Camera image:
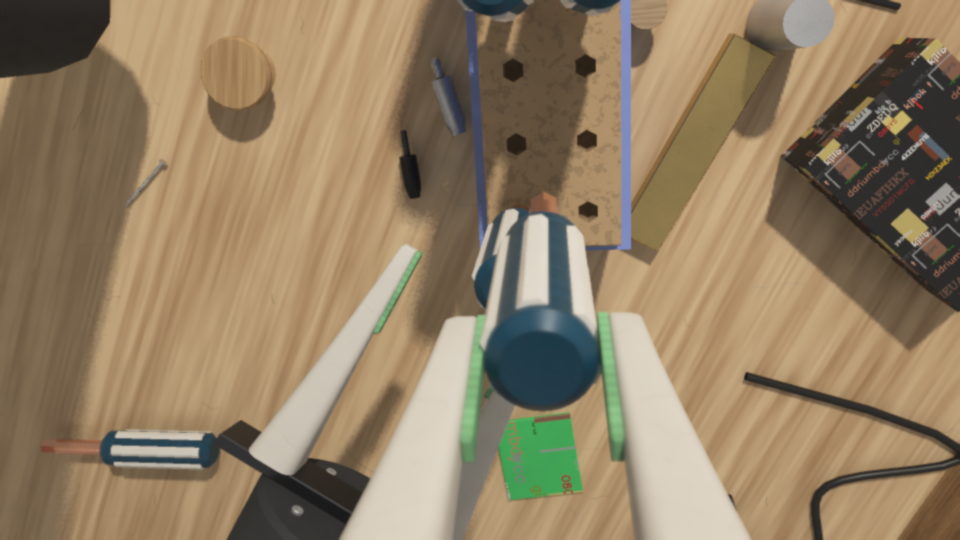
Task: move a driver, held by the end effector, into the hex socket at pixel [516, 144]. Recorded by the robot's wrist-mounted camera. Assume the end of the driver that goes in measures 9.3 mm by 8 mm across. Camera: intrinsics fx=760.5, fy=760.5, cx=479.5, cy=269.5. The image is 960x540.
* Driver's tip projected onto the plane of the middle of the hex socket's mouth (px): (545, 159)

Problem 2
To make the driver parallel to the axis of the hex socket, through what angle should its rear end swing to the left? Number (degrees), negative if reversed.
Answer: 0
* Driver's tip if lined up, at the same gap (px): (504, 184)

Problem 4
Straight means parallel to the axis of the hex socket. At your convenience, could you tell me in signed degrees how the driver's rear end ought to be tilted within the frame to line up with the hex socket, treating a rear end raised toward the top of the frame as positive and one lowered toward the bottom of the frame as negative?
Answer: +3°

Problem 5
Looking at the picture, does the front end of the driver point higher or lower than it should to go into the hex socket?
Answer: higher
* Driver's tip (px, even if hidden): (544, 205)

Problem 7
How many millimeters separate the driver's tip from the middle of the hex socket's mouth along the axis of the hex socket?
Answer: Unclear when looking along the axis: probably 78 to 112 mm. A side view would settle it.
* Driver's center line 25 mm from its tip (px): (543, 227)

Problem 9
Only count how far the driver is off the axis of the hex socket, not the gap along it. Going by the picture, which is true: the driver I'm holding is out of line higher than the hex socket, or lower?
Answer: lower

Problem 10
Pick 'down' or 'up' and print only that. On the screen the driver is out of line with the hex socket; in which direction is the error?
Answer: down
